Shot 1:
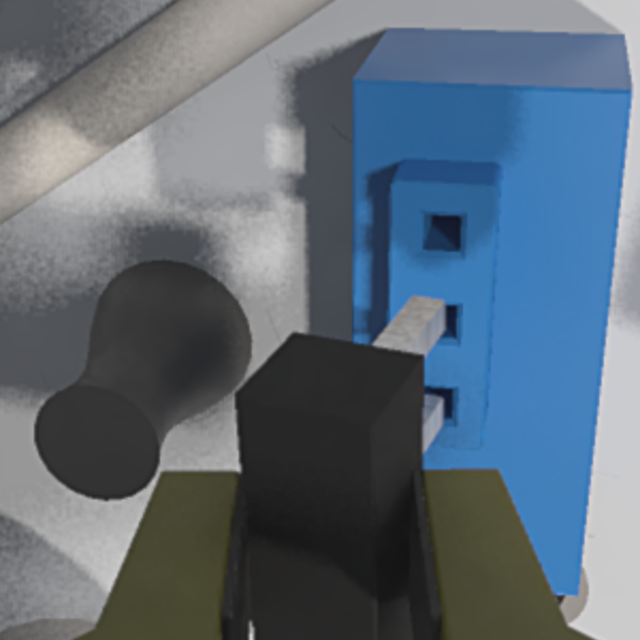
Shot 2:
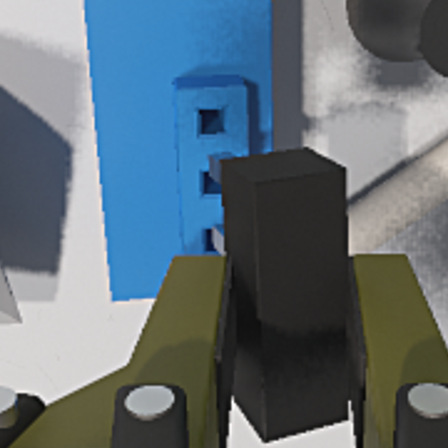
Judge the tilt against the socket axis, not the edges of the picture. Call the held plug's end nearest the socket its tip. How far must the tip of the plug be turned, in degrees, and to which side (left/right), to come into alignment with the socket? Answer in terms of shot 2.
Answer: 13 degrees, right
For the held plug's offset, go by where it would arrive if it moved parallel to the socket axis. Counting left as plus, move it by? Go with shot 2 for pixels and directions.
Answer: -1.2 mm
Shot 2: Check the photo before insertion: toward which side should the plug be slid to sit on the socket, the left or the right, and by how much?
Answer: The right, 1.2 mm
